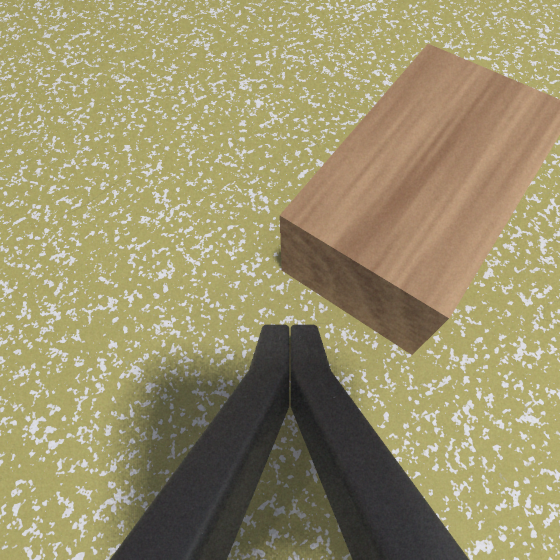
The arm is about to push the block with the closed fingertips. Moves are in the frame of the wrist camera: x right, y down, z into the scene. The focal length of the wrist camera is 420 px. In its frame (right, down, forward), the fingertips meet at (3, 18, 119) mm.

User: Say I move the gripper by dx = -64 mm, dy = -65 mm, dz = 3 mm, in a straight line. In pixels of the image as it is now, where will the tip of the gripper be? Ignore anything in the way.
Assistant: (70, 118)

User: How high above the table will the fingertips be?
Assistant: 37 mm

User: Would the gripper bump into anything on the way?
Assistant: No.
